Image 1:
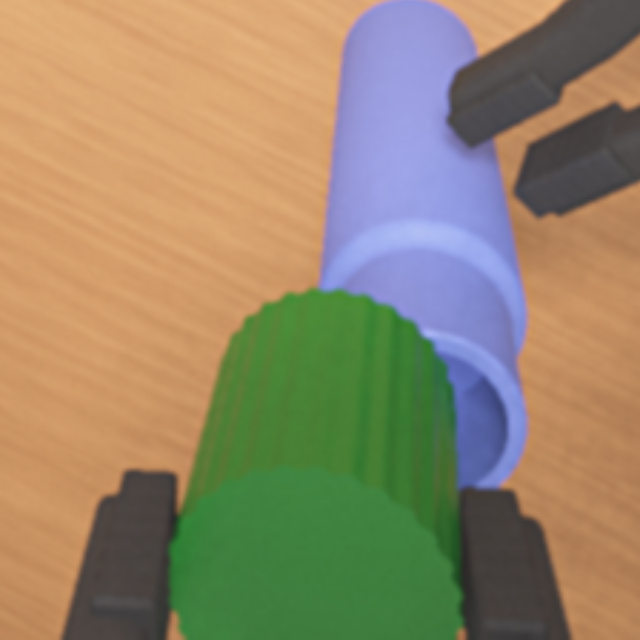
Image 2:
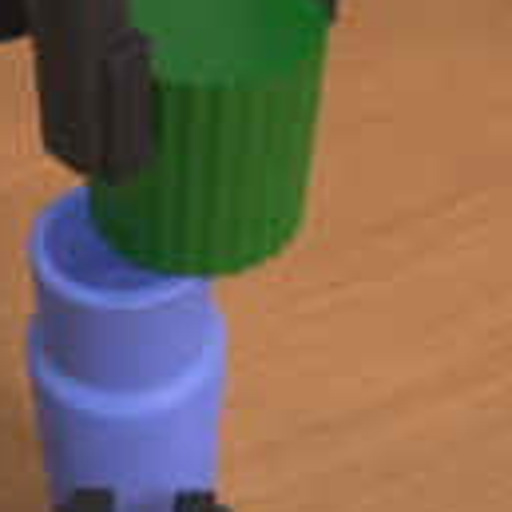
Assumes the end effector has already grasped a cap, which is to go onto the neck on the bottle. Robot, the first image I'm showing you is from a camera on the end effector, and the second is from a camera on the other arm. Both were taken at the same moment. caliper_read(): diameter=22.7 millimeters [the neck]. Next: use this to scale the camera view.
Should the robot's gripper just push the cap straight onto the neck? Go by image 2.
No. Shift the cap 9.3 mm to the left and 5.4 mm nearer to the camera. Then slide it straight on.
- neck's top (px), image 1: [425, 423]
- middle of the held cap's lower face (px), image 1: [335, 396]
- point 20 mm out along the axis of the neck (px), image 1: [432, 569]
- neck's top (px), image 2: [120, 235]
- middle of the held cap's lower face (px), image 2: [196, 201]
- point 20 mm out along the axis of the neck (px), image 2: [115, 105]
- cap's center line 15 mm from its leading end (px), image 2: [201, 104]
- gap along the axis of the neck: 0.6 mm
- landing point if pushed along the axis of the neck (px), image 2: [195, 204]
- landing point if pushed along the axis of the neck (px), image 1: [335, 392]
